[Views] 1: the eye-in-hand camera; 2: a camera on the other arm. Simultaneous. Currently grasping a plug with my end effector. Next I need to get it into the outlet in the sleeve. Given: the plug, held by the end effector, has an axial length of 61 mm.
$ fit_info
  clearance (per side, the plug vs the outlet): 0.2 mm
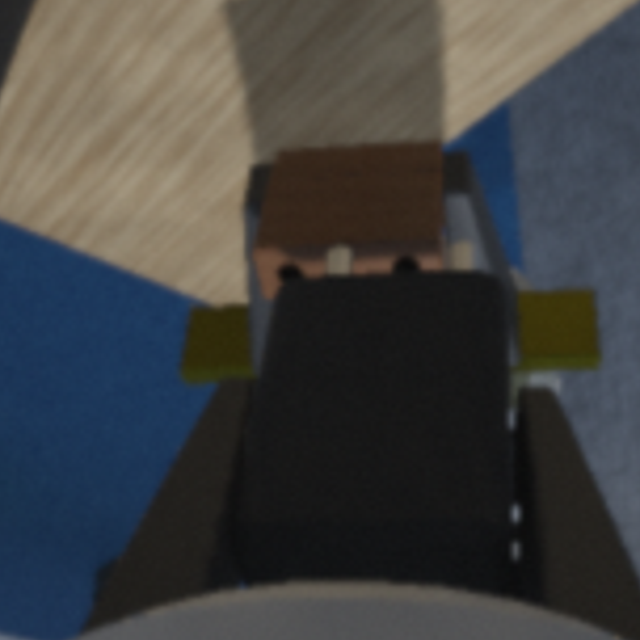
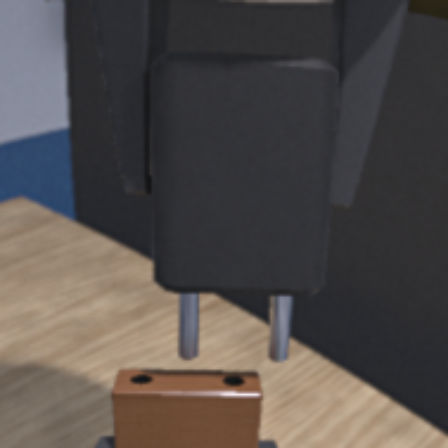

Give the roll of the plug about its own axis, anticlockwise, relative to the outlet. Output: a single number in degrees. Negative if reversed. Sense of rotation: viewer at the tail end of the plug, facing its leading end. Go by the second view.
0

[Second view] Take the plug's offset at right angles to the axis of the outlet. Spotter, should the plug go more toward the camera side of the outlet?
Yes
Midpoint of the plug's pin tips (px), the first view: (402,252)
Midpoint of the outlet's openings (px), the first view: (347,271)
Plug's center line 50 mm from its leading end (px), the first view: (381,520)
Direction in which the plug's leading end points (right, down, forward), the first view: [0.04, -0.77, 0.64]
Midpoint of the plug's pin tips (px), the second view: (233,358)
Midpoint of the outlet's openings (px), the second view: (187,380)
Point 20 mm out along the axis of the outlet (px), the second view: (188,286)
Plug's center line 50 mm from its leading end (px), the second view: (241,116)
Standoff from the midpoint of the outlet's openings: 2.8 mm
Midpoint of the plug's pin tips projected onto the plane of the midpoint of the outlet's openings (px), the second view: (232,370)
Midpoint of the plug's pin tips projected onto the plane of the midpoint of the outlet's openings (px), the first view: (402,241)

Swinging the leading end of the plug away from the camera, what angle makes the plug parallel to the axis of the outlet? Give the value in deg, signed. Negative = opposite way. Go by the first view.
0
